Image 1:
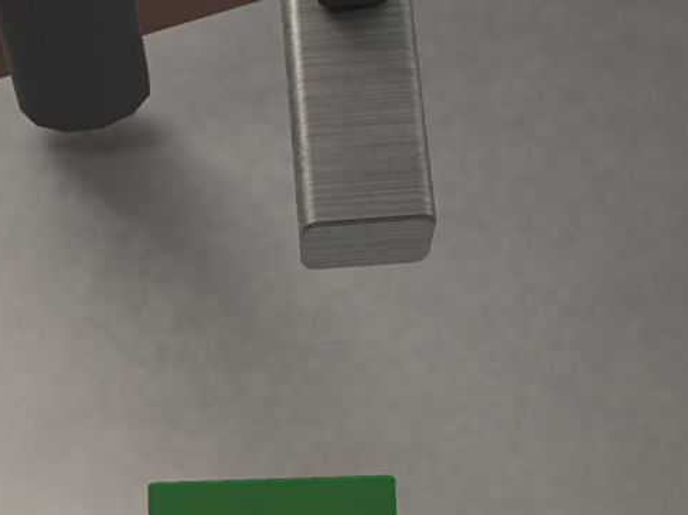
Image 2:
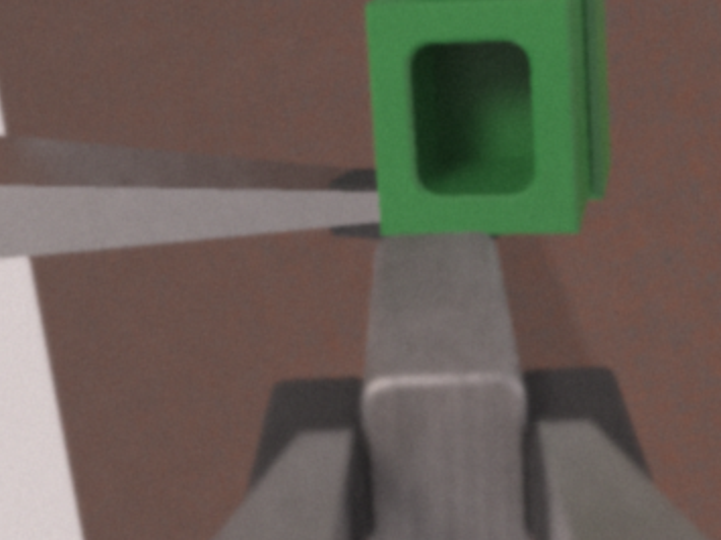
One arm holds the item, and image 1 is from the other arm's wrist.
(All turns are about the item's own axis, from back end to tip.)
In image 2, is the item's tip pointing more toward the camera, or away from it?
Away

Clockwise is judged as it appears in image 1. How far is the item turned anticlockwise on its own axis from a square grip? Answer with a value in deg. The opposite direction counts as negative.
0.0

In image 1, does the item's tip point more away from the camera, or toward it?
Toward
